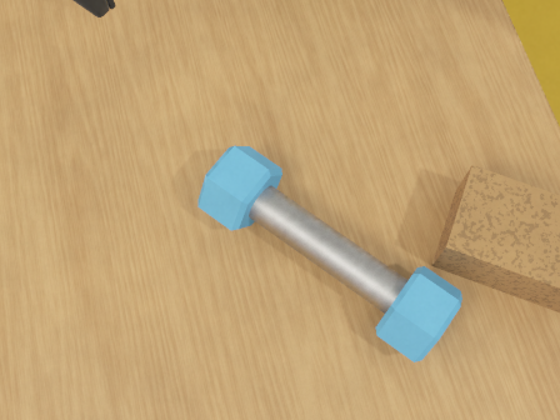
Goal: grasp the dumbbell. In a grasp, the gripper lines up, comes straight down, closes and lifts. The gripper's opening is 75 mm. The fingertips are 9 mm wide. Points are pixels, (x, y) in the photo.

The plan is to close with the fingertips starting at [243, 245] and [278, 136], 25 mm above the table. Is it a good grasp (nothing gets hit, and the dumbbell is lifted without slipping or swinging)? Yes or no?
No
